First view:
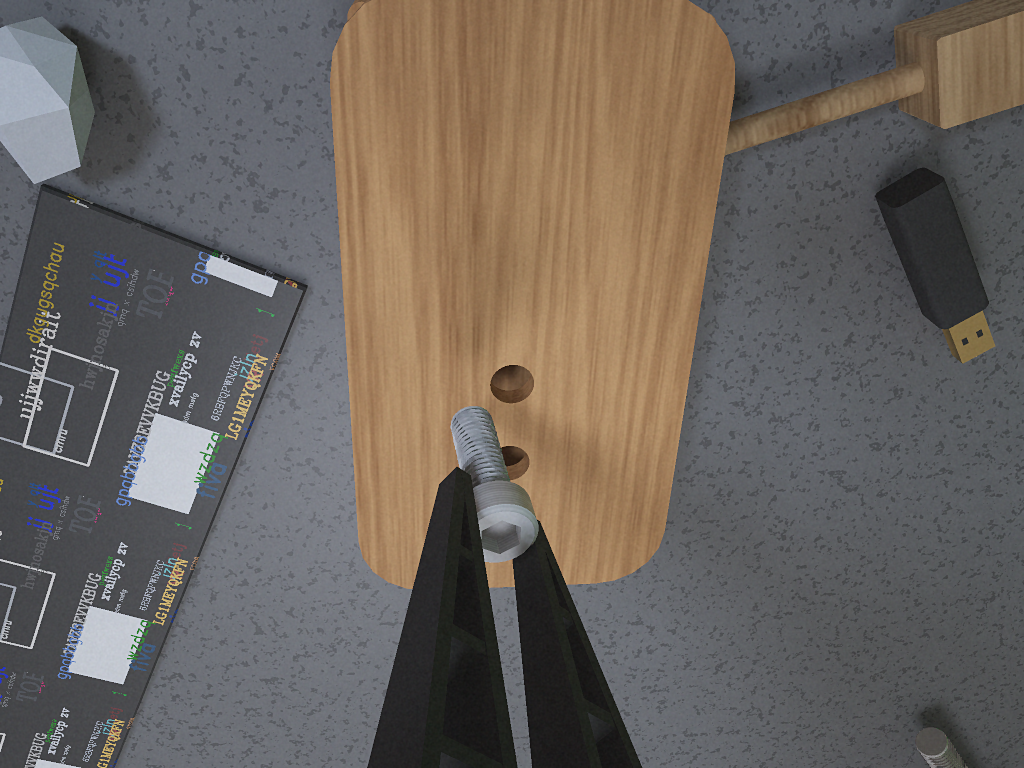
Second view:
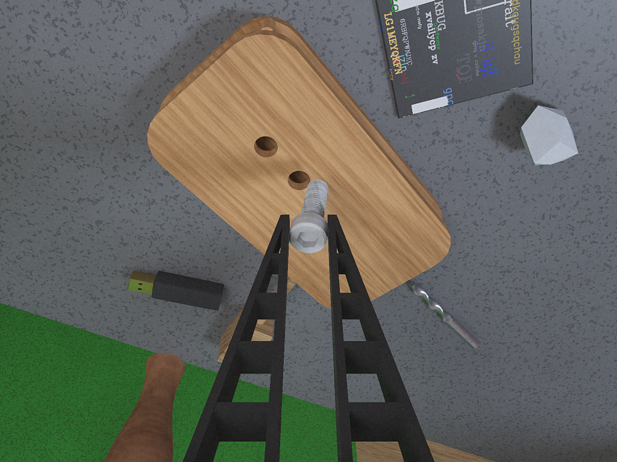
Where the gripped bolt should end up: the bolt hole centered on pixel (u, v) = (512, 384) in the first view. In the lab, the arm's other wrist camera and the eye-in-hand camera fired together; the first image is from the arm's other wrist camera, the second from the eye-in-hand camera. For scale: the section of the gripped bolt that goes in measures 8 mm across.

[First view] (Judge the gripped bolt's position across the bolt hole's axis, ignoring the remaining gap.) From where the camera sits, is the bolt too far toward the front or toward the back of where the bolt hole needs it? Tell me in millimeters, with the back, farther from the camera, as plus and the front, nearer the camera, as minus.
-1.7 mm

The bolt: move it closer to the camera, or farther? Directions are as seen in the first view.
Farther

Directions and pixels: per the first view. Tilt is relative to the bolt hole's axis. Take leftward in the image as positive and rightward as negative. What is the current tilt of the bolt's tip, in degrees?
4.7°

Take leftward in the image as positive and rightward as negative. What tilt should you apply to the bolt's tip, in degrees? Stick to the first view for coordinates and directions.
-4.7°

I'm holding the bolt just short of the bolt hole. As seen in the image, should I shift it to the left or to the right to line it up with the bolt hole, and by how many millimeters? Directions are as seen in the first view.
To the right, 8.9 mm

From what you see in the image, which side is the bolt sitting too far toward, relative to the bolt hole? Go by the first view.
The left

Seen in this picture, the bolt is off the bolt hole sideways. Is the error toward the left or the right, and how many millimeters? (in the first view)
Toward the left, 8.9 mm

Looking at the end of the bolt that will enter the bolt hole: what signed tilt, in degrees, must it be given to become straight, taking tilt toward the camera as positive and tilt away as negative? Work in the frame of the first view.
-5.3°

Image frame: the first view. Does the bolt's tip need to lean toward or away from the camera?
It needs to lean away from the camera.

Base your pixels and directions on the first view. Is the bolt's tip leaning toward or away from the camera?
It's leaning toward the camera.
